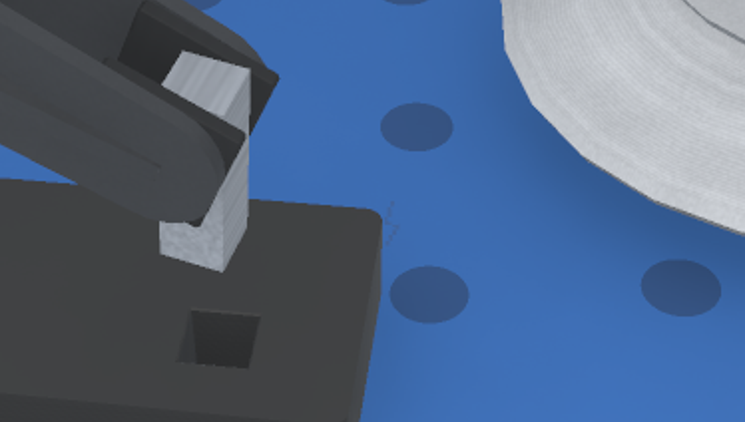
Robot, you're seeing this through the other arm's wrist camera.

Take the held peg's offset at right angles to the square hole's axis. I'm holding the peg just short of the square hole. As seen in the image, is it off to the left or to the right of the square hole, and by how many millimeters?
To the left, 0.8 mm

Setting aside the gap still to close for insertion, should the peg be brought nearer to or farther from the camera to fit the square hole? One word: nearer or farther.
farther

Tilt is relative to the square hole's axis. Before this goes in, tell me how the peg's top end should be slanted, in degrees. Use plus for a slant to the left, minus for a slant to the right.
+4°

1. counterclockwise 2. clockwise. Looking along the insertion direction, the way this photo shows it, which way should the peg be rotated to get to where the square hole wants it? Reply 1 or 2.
1

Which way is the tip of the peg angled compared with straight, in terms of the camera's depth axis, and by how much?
Away from the camera, 2°

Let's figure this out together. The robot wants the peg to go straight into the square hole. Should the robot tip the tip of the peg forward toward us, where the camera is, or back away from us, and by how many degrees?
Forward toward us, 2 degrees.

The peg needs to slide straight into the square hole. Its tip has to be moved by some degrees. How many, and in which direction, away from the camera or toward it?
2 degrees, toward the camera.
